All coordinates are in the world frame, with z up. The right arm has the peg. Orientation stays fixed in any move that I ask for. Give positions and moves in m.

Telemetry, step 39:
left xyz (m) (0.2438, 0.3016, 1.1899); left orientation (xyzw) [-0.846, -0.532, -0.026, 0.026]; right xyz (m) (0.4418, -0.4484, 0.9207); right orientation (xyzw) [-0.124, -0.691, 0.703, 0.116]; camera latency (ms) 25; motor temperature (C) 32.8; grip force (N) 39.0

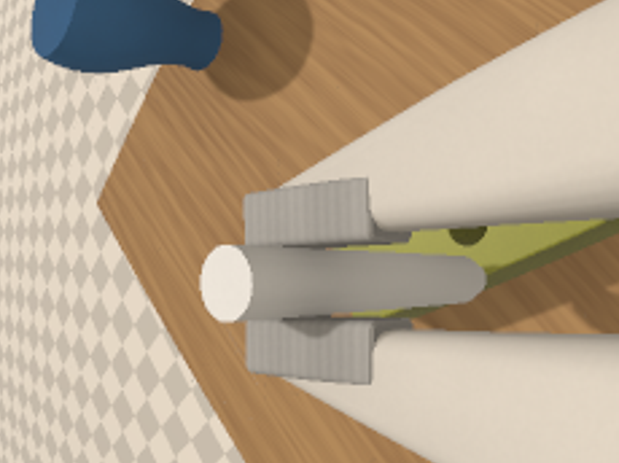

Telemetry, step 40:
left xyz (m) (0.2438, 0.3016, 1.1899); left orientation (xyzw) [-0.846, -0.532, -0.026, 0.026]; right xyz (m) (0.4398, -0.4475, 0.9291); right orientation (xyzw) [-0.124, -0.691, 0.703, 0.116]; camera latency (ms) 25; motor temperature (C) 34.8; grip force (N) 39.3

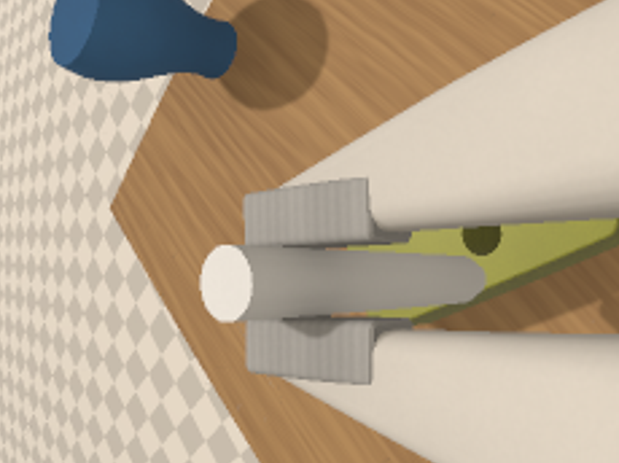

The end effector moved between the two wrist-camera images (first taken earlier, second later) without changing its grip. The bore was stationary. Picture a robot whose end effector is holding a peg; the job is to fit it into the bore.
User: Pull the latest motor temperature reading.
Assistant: 34.8 C
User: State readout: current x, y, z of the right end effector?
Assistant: (0.4398, -0.4475, 0.9291)
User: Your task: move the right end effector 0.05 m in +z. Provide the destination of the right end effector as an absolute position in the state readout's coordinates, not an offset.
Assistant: (0.4398, -0.4475, 0.9791)
